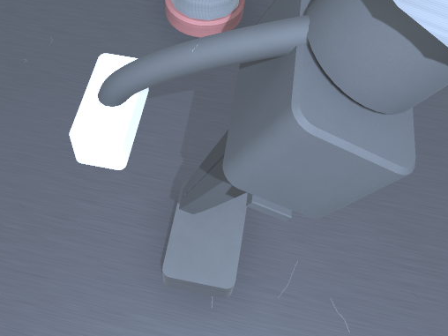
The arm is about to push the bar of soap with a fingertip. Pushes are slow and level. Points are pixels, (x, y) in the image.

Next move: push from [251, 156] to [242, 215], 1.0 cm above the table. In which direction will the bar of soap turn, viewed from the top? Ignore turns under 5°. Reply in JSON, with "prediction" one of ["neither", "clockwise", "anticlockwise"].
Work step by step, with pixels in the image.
In the image, it goes mostly down.
The center of mass is at [206, 237].
The push's line passes right of the center of mass.
Pushing down, right of the center of mass, turns it clockwise.
Answer: {"prediction": "clockwise"}
